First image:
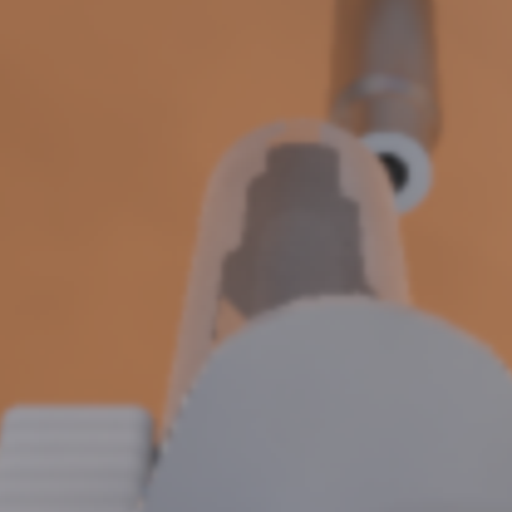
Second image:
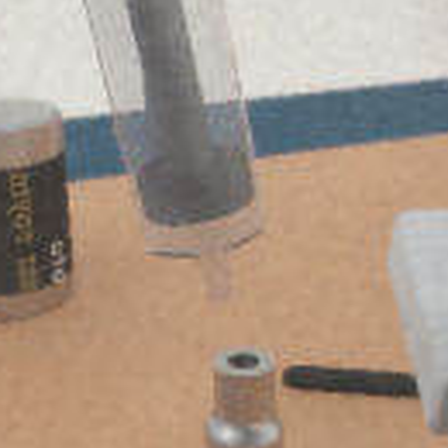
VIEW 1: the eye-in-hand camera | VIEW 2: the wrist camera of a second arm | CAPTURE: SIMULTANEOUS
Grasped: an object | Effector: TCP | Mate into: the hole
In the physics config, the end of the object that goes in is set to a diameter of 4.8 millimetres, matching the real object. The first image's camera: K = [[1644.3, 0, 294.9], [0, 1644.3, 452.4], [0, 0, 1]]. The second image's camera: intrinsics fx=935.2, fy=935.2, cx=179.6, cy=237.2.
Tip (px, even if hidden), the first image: (299, 179)
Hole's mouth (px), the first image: (384, 174)
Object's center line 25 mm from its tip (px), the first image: (298, 260)
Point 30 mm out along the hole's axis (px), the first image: (385, 314)
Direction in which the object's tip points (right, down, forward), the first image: [0.01, -0.44, 0.90]
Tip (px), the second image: (220, 297)
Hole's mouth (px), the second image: (243, 361)
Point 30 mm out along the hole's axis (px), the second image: (243, 194)
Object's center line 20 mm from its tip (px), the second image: (193, 177)
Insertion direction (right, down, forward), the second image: [0.03, 0.94, 0.35]
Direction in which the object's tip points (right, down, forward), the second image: [0.21, 0.90, 0.38]
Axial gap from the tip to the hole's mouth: 17.1 mm
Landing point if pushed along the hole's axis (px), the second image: (222, 395)
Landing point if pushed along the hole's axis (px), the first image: (305, 108)
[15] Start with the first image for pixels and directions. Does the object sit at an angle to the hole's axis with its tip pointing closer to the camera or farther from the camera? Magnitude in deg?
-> 10.8° farther
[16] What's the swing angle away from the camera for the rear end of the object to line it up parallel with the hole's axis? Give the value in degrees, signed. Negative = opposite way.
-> 10.8
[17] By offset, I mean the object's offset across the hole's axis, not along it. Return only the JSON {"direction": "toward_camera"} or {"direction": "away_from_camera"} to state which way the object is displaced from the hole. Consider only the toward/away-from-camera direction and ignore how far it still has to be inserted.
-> {"direction": "toward_camera"}
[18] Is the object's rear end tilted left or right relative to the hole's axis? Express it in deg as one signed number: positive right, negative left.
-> 1.8
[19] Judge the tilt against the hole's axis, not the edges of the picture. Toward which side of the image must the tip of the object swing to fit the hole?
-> Right
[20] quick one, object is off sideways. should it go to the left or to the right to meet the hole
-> to the right
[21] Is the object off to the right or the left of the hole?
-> It's off to the left.
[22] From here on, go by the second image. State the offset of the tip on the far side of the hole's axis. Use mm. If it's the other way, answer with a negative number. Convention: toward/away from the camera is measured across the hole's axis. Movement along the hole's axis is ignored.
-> -11.5
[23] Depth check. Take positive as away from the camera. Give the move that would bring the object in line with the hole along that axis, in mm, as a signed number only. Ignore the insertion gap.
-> +11.5
